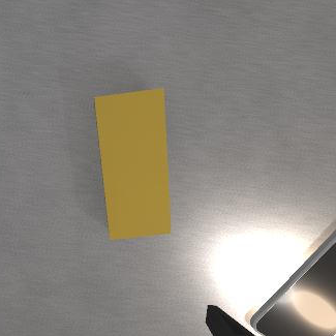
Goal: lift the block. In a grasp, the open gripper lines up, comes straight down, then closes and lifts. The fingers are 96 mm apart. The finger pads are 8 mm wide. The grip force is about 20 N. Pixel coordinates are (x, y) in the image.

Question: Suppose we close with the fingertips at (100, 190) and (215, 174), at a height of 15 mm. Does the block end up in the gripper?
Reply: Yes
